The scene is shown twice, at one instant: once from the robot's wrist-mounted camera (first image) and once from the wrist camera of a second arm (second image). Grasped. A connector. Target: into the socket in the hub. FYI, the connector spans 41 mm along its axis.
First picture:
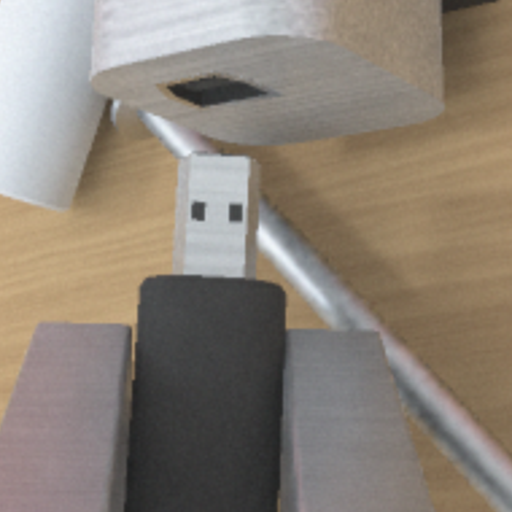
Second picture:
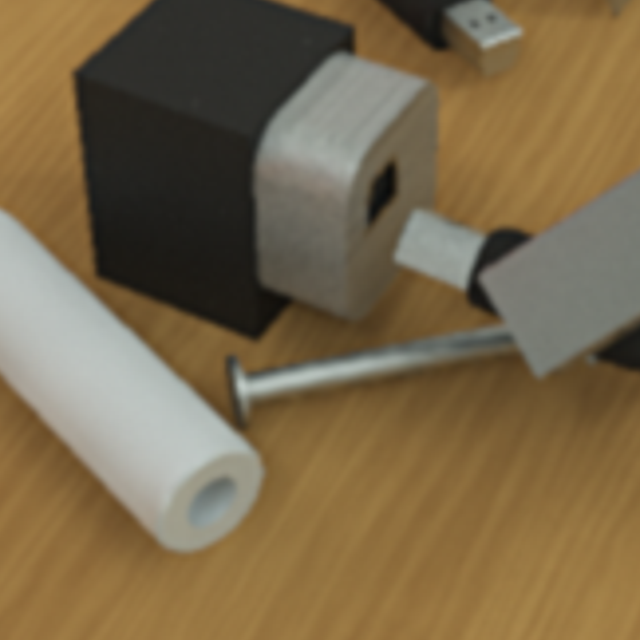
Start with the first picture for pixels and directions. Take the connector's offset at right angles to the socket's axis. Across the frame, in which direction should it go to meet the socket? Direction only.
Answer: left

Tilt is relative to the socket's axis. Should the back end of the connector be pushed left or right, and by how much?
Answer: Right, 1.8°

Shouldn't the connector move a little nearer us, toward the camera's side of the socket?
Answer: Yes

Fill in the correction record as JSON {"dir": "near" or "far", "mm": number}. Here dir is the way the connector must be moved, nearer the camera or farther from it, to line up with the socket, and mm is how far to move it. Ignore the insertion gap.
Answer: {"dir": "near", "mm": 4.3}
